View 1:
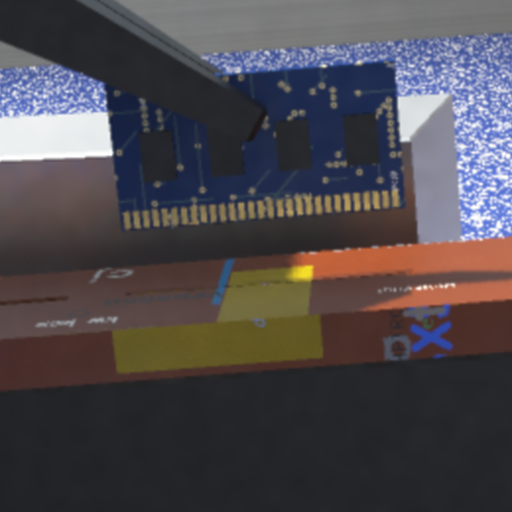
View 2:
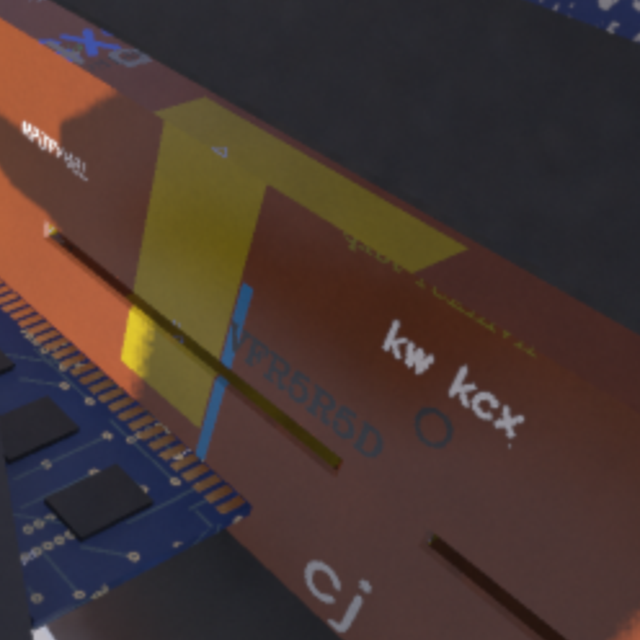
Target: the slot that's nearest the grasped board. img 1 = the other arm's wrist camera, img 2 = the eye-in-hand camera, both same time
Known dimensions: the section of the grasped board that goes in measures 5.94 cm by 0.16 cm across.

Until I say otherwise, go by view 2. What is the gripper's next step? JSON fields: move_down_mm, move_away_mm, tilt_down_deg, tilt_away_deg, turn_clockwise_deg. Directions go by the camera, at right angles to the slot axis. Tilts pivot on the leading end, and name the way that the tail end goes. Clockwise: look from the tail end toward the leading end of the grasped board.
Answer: {"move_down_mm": -0.1, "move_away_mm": -0.1, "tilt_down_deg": -1, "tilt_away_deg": -1, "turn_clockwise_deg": 0}
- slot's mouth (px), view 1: (270, 282)
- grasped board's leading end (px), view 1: (263, 219)
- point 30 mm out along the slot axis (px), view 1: (256, 141)
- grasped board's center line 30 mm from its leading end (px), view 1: (249, 75)
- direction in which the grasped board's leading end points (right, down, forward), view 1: [0.08, 0.97, 0.23]
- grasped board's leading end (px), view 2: (94, 366)
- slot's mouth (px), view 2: (171, 333)
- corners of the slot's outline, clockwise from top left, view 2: (48, 226), (335, 457), (330, 469), (47, 238)
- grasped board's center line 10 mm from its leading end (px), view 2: (32, 392)
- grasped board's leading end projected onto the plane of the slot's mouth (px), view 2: (171, 334)
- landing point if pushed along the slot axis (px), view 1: (269, 281)
